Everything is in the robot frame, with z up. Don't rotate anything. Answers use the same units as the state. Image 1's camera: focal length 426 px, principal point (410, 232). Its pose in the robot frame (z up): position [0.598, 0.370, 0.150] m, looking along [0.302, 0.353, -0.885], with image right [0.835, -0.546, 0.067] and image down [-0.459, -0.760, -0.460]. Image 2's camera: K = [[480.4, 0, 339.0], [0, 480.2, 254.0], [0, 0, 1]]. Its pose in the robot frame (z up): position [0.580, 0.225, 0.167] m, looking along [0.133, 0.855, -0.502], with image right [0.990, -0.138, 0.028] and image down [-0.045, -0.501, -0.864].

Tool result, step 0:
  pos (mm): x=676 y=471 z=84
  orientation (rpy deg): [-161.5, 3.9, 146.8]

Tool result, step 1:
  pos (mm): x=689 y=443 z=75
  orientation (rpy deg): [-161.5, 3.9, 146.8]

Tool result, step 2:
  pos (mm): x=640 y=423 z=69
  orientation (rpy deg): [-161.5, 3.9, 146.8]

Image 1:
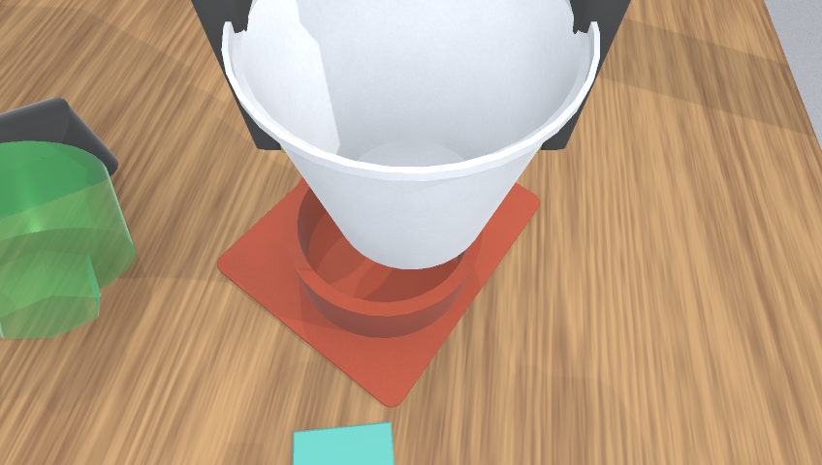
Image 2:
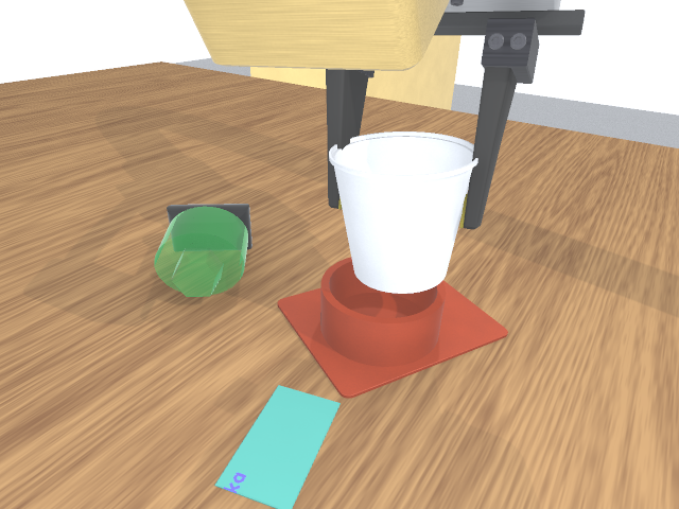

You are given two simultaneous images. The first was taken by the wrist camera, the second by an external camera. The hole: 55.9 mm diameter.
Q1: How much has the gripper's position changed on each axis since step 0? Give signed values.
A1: x=-36 y=-48 z=-15

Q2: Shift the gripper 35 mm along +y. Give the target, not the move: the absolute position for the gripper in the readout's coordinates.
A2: x=640 y=458 z=69
